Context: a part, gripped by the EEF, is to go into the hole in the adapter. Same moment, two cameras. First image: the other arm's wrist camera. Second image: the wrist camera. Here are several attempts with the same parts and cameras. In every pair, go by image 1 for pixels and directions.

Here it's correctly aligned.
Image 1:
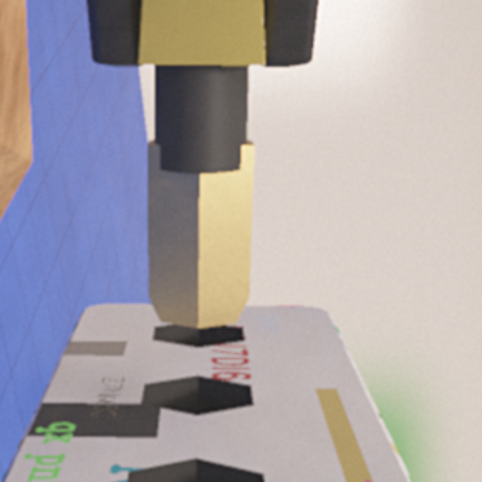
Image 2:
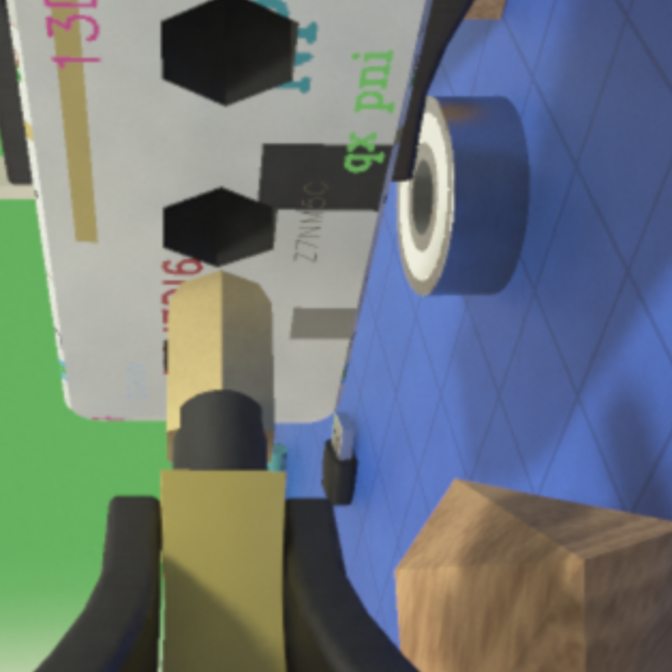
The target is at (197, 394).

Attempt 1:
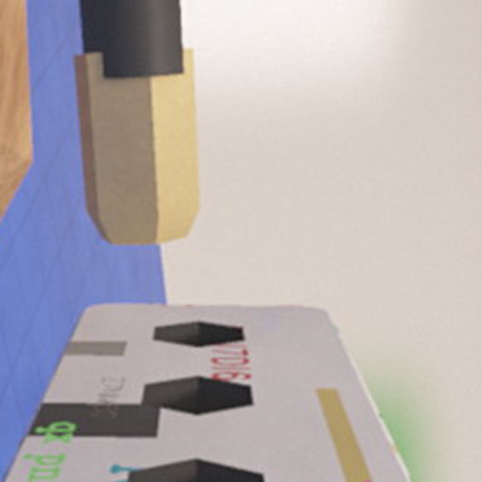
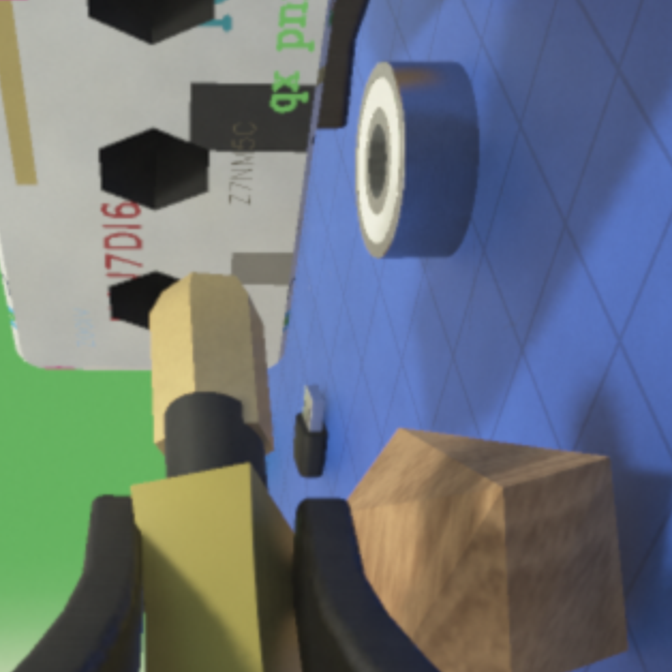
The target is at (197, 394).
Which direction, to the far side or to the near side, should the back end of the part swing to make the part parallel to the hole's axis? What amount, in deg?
0°
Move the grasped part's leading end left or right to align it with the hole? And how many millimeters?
Right, 8 mm
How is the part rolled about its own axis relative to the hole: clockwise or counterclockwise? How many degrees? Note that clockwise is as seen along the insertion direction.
Counterclockwise, 19°
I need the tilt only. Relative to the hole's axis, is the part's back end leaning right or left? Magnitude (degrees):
Left, 3°
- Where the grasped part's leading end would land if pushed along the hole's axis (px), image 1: (145, 395)
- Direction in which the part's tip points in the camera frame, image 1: [0.05, 0.93, 0.37]
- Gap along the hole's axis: 23 mm

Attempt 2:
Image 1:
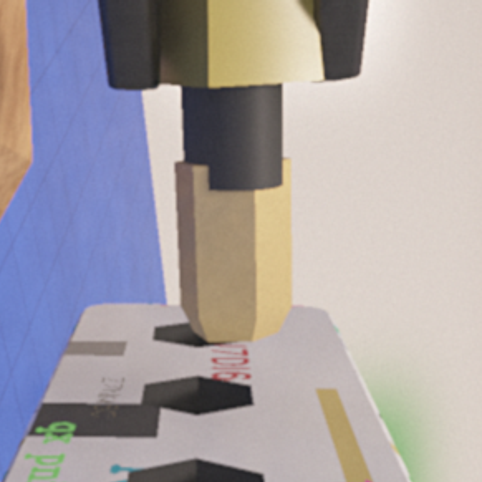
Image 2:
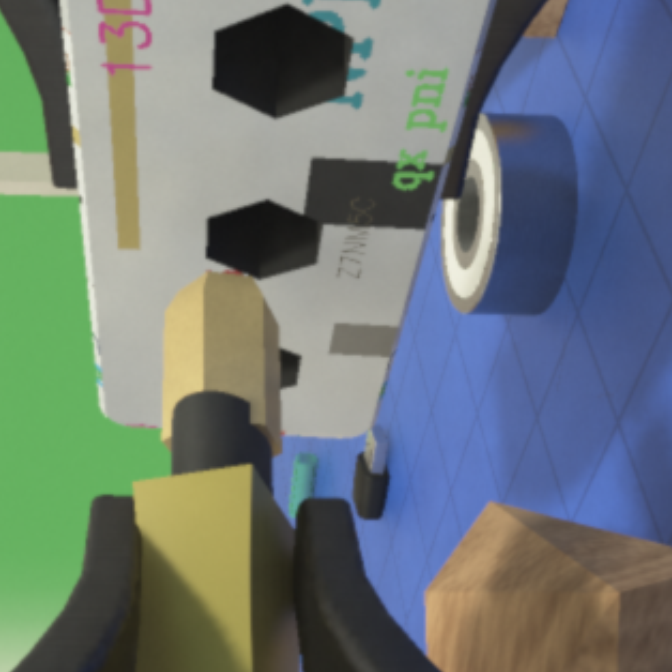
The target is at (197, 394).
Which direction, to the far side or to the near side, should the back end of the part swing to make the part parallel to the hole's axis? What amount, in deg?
0°
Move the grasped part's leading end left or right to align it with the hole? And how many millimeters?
Left, 5 mm
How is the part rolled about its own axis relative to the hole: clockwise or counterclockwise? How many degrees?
Counterclockwise, 20°
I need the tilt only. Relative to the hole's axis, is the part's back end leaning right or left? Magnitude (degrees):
Left, 3°
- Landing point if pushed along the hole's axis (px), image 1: (234, 393)
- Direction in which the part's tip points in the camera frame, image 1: [0.05, 0.93, 0.36]
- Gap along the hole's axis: 9 mm

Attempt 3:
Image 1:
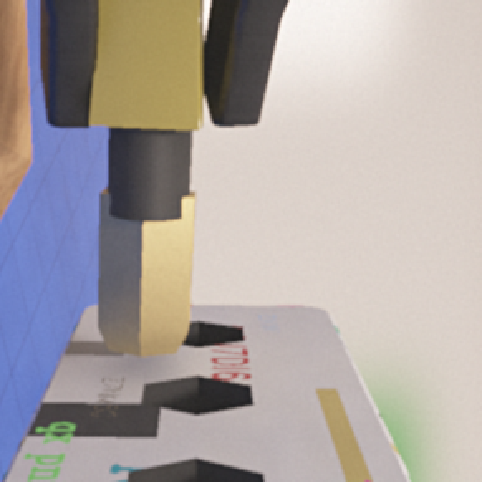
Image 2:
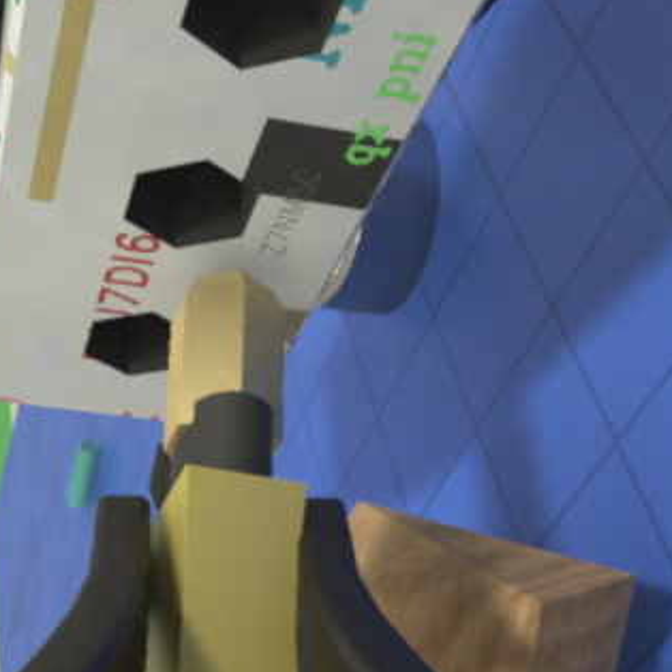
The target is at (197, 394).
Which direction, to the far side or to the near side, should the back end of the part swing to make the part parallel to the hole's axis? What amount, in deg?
Near side, 1°
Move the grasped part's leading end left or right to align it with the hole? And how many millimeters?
Right, 8 mm
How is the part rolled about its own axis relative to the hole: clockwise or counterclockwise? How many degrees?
Clockwise, 2°
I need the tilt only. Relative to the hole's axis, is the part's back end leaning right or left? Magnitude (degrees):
Right, 2°
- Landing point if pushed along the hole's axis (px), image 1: (144, 366)
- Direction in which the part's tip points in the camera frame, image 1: [-0.04, 0.93, 0.35]
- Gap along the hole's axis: 3 mm
